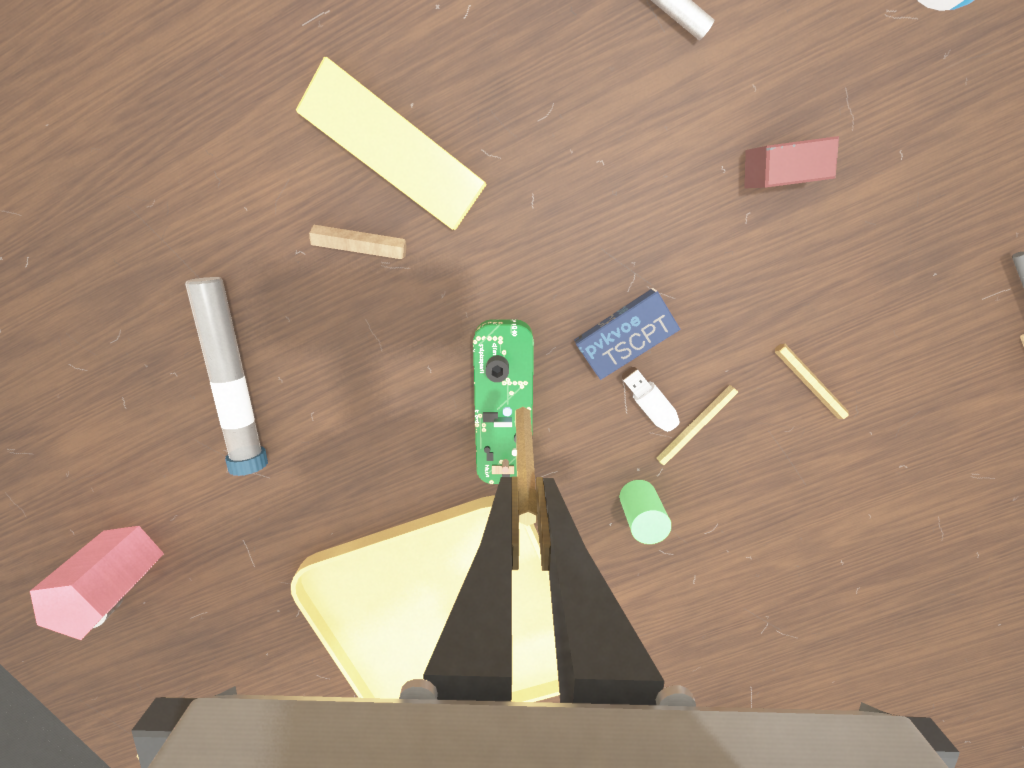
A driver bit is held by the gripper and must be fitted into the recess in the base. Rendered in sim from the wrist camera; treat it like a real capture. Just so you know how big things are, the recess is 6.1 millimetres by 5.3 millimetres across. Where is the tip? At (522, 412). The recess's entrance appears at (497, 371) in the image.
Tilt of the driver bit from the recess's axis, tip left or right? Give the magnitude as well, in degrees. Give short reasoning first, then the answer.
Tip at (522, 412)
50 mm back along its center line: (527, 516)
If it were straight, that would be at (527, 489)
The difference has a component of 1.2 px right
At about 3.77 px/mm, that's 1.2 / 3.77 = 0.3 mm
Its rear end leans asin(0.3 / 50) = 0° that way
=> 0 degrees
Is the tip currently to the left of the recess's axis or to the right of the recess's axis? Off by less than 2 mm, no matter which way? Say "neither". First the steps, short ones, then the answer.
Tip at (522, 412), recess at (497, 371)
Gap along the axis ≈ 47.3 mm
Pushed straight in, it lands at (520, 370)
Its miss has a component of 23.2 px right
Scale that way ≈ 2.26 px/mm
Offset = 23.2 / 2.26 = 10.3 mm
=> right
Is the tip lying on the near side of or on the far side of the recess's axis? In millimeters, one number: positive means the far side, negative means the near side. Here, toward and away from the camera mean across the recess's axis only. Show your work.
Tip at (522, 412), recess at (497, 371)
Gap along the axis ≈ 47.3 mm
Pushed straight in, it lands at (520, 370)
Its miss has a component of 1.8 px to the near side
Scale that way ≈ 2.14 px/mm
Offset = 1.8 / 2.14 = 0.8 mm
=> -0.8
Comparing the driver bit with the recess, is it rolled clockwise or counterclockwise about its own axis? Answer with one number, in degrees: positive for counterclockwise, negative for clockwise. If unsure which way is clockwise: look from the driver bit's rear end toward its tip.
-1
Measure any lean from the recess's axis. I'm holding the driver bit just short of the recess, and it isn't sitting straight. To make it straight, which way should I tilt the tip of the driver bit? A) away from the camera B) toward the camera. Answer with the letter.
A
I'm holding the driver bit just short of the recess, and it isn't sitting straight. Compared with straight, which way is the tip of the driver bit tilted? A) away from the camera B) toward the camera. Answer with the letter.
B
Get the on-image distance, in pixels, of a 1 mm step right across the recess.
2.3
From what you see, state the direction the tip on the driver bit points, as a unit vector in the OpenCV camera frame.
[0.00, -0.50, 0.87]
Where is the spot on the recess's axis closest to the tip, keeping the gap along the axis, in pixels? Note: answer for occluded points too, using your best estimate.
(493, 414)
